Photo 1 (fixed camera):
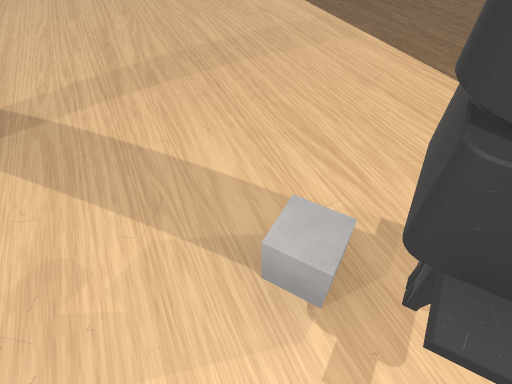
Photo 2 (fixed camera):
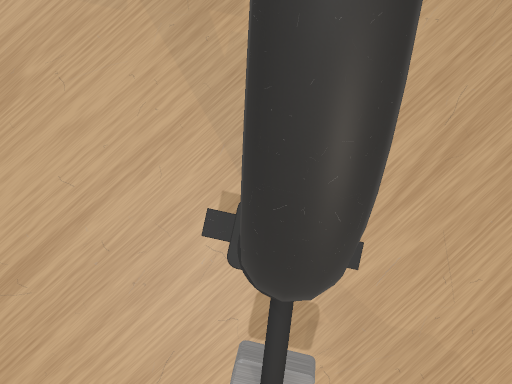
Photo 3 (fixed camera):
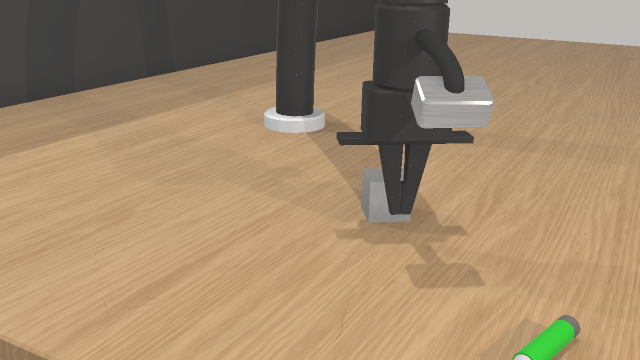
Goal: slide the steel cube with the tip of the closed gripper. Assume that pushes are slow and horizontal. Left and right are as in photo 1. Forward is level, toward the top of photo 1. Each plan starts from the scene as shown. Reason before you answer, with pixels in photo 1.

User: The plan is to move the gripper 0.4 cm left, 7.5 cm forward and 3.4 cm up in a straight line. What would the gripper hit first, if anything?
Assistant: Path of the gripper's tip: [412, 293] to [384, 151]
Height above the table: 2.5 cm to 5.9 cm
Nothing is in the way.
Answer: Nothing

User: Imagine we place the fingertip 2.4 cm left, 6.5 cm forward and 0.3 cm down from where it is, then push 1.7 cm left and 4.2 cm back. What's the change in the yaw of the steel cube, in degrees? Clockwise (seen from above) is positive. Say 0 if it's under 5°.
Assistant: Center of mass: [306, 250]
Path: [341, 203] to [326, 257]
Looking along the push, its line passes 1.2 cm left of the center of mass.
Pushing on the left turns it clockwise.
Answer: 39

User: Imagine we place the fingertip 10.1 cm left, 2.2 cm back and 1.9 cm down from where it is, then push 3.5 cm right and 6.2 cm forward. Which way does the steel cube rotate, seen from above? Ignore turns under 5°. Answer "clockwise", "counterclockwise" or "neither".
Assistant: Center of mass: [306, 250]
Path: [220, 350] to [281, 249]
Looking along the push, its line passes 1.7 cm left of the center of mass.
Pushing on the left turns it clockwise.
Answer: clockwise
